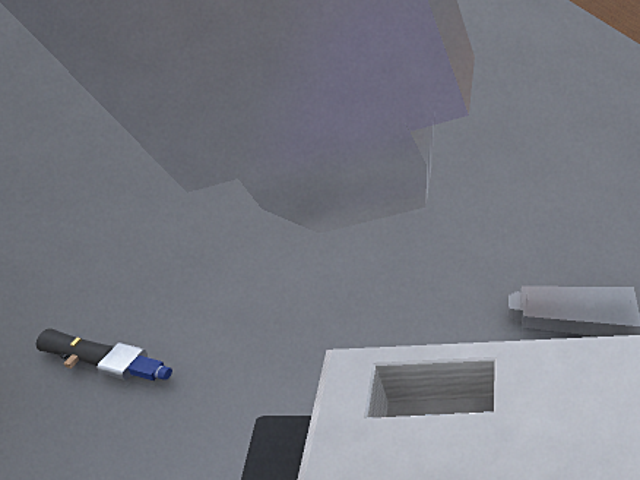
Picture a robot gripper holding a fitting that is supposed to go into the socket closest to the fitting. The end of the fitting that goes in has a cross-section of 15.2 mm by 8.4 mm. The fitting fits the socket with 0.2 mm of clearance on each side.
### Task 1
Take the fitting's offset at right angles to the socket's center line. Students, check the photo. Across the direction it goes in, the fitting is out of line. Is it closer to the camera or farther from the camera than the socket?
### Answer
Closer
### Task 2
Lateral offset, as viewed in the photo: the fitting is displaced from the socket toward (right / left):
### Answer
Left
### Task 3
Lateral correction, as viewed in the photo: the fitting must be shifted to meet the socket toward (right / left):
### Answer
Right
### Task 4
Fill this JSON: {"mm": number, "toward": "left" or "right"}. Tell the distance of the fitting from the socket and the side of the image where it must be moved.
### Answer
{"mm": 0.7, "toward": "right"}
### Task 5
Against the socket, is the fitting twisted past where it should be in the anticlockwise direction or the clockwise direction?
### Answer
clockwise
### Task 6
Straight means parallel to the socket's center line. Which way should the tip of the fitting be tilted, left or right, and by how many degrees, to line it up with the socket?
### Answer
Left, 14.8 degrees
